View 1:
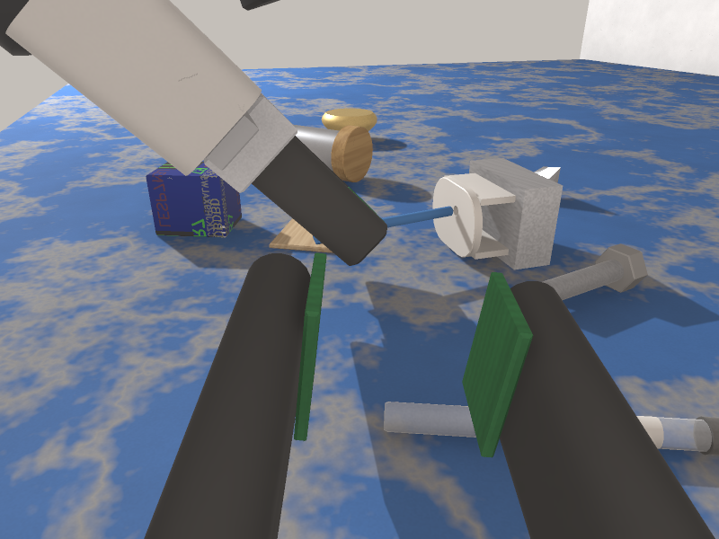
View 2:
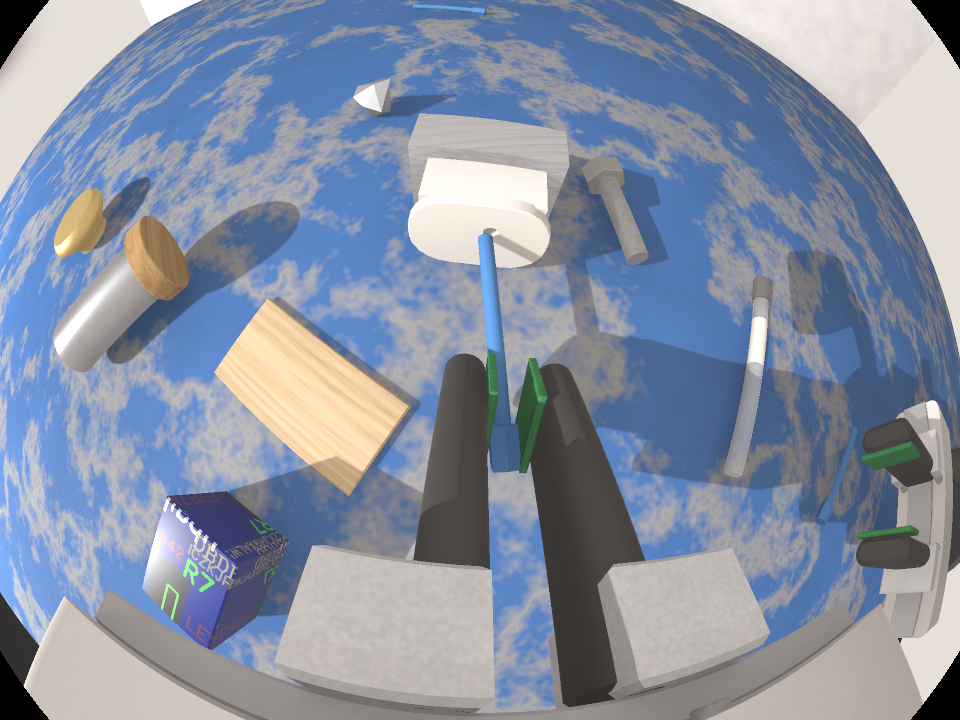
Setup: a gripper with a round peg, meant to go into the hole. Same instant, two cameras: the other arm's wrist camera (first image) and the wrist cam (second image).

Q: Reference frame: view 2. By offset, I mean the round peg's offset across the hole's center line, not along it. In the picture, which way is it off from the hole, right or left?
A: left
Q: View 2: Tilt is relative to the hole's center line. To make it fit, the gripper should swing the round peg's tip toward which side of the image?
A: Right
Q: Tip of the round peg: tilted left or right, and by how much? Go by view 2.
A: Left by 9°
